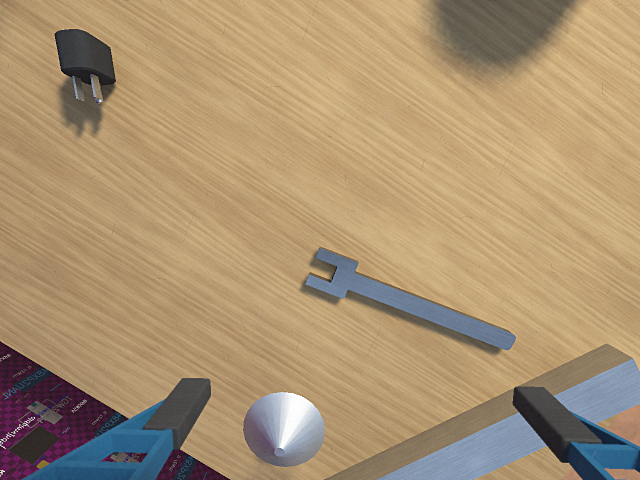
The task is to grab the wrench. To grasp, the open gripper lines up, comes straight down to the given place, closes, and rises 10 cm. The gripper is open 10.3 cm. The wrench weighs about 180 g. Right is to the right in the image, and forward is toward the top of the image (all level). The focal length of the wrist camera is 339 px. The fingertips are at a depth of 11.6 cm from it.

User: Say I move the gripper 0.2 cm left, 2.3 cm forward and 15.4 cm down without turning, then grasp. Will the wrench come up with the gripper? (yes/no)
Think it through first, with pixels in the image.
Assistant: Open fingertips: (276, 248) and (408, 250)
Their height above the table: 0.6 cm
Way in: clear.
The fingers overlap it by 0.3 cm from their tips.
They meet a corner or a slope.
That's too steep for friction to hold.
Answer: no

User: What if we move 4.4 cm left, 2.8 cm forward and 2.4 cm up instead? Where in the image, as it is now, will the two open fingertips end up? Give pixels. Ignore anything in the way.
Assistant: (14, 340) and (396, 348)

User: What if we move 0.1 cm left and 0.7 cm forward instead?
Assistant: (208, 369) and (512, 377)
